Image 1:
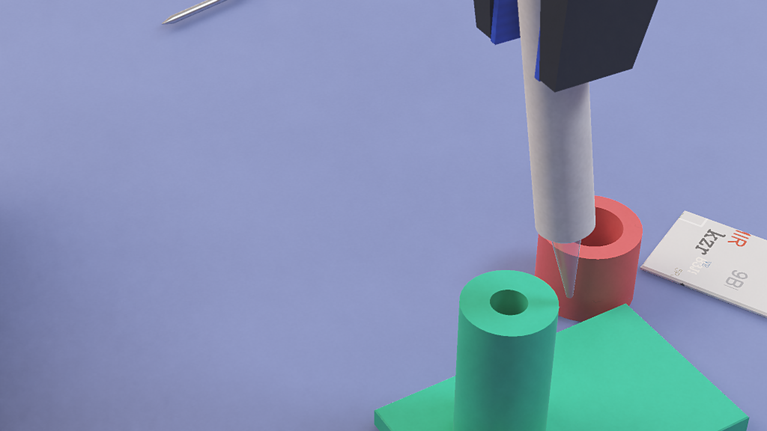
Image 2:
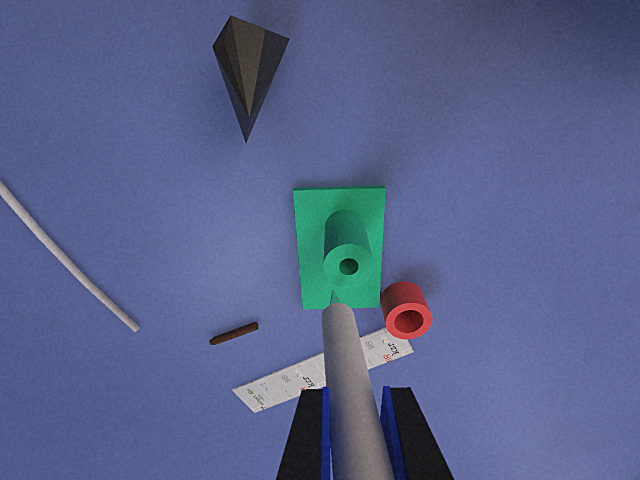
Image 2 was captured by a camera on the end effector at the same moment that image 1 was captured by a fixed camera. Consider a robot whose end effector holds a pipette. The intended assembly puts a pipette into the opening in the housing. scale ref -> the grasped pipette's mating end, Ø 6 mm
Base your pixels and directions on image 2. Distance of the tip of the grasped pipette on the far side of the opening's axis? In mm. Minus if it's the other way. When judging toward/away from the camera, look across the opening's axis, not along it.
9

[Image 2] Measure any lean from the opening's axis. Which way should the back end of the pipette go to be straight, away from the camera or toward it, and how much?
Away from the camera, 6 degrees.

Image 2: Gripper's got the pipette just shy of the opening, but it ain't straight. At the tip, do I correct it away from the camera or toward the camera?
Toward
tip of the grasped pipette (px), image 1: (569, 295)
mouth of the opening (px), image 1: (509, 302)
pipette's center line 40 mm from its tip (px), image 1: (558, 114)
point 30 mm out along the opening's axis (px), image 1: (519, 170)
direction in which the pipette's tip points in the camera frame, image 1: [0.12, 0.78, 0.61]
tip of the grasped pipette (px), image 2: (333, 291)
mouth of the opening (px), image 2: (348, 266)
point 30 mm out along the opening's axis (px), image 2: (354, 323)
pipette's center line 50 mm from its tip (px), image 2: (351, 401)
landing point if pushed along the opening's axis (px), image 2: (333, 288)
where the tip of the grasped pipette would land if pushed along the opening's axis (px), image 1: (568, 303)
